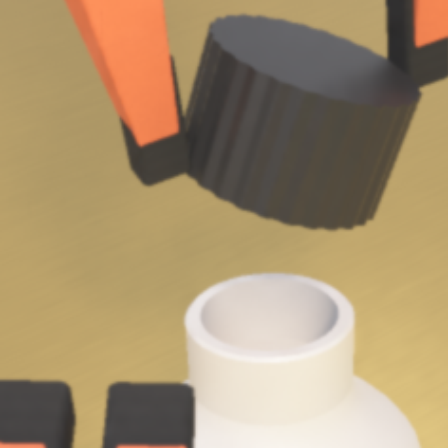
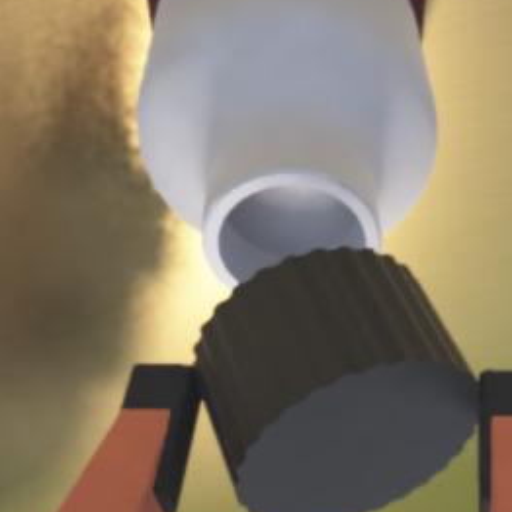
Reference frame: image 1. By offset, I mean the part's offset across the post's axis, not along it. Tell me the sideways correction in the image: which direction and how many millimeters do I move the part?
Left, 2.1 mm
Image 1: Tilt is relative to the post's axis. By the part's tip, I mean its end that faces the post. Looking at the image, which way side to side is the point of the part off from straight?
Left
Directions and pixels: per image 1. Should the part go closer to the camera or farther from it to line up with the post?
Closer
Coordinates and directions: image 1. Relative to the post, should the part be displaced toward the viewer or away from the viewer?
Toward the viewer
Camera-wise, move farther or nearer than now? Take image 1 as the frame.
Nearer
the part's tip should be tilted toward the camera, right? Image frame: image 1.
no
